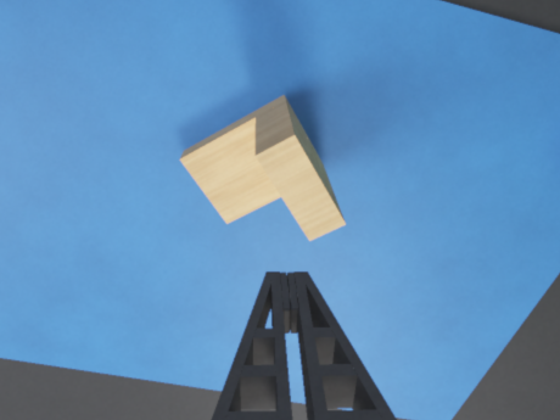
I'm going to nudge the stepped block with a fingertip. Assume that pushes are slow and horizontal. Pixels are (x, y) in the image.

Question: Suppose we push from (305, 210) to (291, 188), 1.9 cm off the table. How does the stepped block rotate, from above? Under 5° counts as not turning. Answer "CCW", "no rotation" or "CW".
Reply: no rotation
